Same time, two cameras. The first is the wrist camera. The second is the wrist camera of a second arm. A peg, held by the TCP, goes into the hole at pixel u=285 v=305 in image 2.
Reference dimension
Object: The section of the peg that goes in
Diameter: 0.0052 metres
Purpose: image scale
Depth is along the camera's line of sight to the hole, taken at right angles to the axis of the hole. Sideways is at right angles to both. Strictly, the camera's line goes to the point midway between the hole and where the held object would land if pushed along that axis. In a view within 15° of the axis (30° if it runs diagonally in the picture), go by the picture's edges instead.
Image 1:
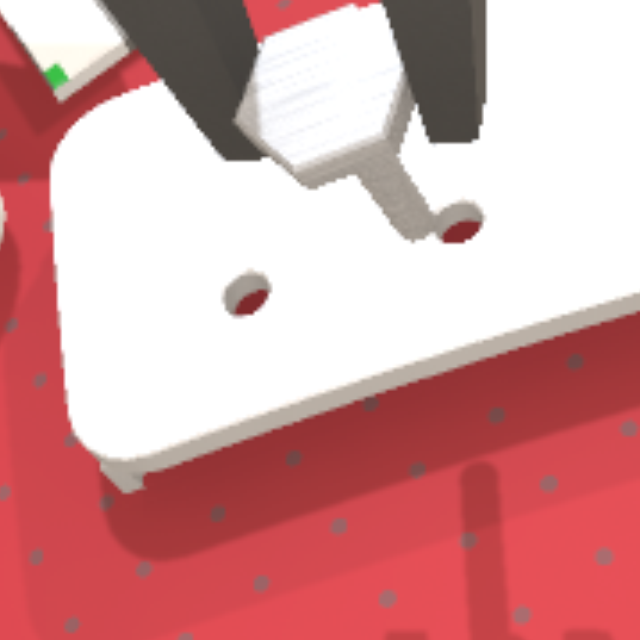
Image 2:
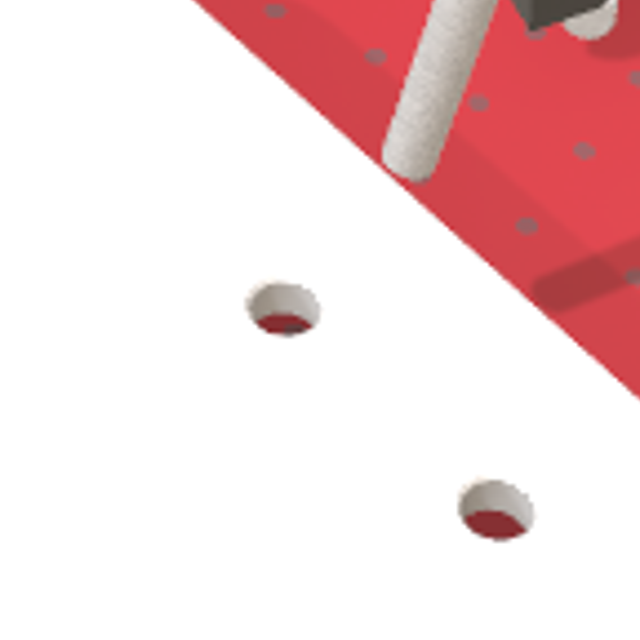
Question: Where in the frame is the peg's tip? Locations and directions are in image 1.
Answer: x=415, y=223

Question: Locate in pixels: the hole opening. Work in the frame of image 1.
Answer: x=457, y=221

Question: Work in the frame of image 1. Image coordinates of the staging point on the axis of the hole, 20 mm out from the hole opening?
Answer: x=424, y=133

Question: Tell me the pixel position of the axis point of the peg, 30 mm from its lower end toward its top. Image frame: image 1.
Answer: x=344, y=117

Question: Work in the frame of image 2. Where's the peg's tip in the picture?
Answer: x=408, y=159

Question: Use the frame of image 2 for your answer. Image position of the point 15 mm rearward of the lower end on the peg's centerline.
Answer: x=455, y=28

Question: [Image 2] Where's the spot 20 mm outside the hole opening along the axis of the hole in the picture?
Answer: x=297, y=154

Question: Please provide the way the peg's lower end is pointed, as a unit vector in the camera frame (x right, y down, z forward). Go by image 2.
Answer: [-0.21, 0.55, 0.81]

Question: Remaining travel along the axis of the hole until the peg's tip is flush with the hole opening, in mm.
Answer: 16.2 mm

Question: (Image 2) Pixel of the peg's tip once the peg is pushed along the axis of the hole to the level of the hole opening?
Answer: x=392, y=280

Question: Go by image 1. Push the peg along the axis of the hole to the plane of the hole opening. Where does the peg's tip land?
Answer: x=444, y=290

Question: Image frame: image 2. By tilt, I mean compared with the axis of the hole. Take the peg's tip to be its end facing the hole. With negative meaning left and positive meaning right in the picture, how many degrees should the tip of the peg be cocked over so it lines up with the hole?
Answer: 10.4°

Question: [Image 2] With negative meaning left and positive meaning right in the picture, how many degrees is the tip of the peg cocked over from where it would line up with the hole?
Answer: -10.4°

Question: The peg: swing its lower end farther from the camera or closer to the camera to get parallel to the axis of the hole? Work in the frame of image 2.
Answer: farther

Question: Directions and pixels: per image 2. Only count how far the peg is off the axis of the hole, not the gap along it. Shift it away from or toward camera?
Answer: Toward

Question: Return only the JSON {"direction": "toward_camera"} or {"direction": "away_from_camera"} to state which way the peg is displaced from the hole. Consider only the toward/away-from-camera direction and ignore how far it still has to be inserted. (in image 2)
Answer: {"direction": "away_from_camera"}

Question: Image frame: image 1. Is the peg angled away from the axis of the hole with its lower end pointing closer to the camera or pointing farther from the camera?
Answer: farther

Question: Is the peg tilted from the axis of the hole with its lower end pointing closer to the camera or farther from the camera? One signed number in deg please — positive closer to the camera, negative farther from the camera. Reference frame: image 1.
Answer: -10.6
